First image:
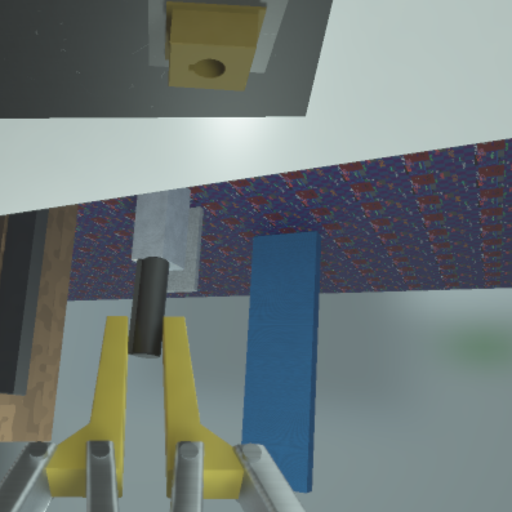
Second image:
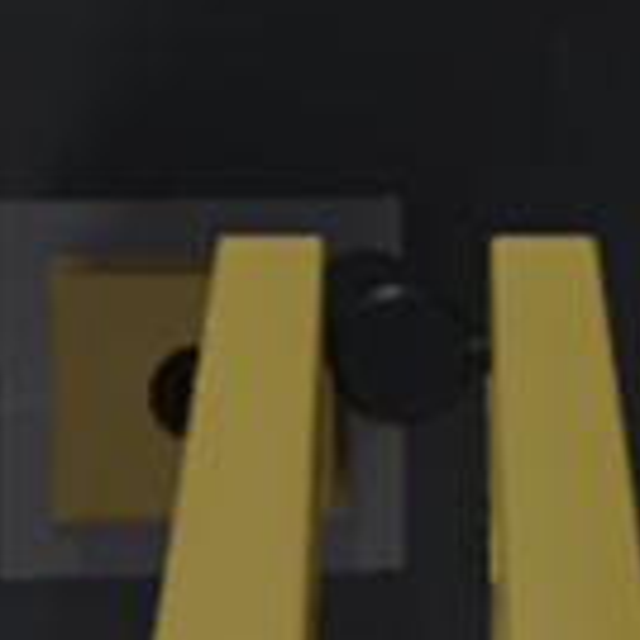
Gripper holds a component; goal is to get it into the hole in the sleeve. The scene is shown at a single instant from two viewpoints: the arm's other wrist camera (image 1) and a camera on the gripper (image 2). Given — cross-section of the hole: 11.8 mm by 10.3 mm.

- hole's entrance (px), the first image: [209, 69]
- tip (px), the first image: [155, 260]
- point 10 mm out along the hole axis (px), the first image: [207, 97]
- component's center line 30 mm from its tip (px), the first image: [146, 350]
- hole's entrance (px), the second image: [201, 394]
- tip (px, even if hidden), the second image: [363, 307]
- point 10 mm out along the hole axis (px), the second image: [201, 401]
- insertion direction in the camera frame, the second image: [-0.07, 0.00, 1.00]
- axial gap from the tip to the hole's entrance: 63 mm
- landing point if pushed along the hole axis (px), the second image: [321, 286]
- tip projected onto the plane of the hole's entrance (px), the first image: [171, 85]

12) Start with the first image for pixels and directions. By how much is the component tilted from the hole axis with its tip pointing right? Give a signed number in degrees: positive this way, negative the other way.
1

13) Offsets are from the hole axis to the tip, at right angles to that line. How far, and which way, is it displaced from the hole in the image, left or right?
12 mm left

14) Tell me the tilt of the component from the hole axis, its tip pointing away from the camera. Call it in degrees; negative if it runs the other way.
4

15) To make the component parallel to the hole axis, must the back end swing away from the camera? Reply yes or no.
yes

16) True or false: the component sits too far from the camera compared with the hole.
True

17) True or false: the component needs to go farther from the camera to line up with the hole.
False

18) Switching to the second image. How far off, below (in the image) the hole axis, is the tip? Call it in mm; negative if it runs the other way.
-11

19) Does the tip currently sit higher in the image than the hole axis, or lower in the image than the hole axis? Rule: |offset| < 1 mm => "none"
higher
